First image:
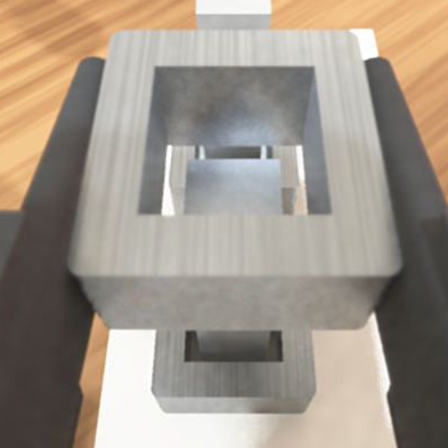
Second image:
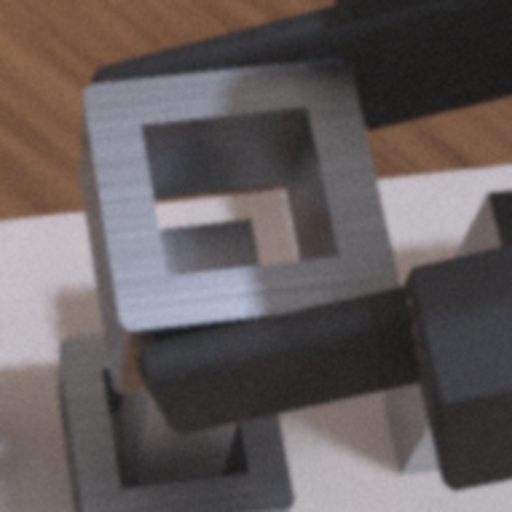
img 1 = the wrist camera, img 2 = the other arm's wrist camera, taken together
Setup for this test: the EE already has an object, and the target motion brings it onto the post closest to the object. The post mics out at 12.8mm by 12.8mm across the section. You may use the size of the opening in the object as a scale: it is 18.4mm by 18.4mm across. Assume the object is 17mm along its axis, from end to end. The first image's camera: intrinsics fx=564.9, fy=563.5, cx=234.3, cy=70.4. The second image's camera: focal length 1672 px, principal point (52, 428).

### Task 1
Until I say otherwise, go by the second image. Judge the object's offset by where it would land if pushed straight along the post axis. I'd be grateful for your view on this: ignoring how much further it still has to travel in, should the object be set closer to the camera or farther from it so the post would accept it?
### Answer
closer

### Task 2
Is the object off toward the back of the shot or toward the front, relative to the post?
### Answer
Toward the back

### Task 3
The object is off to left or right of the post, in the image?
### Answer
Right

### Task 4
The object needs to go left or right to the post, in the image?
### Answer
Left

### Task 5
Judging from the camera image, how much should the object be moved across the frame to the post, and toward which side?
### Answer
1.4 mm toward the left
